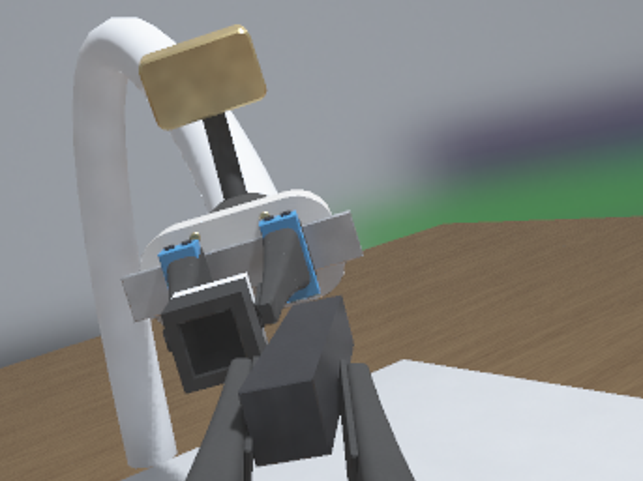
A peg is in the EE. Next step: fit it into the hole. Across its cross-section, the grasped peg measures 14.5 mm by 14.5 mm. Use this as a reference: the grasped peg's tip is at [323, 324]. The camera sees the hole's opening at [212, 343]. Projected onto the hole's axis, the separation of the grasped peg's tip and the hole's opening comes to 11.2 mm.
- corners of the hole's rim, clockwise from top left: [179, 324], [231, 310], [246, 361], [195, 376]
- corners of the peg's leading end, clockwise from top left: [292, 304], [342, 294], [354, 344], [304, 353]
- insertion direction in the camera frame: [0.08, -0.07, 0.99]
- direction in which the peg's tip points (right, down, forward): [0.20, -0.04, 0.98]
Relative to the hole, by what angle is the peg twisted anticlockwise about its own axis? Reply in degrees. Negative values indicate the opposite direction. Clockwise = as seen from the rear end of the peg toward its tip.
-3
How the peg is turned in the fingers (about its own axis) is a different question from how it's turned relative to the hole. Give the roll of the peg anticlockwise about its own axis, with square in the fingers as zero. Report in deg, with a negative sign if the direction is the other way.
15
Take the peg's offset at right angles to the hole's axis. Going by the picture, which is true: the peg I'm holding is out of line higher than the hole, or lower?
higher
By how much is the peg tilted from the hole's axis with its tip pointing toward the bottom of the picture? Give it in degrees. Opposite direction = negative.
2
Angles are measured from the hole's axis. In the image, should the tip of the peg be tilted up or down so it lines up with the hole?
up
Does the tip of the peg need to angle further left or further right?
Further left
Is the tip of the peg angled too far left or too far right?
Too far right
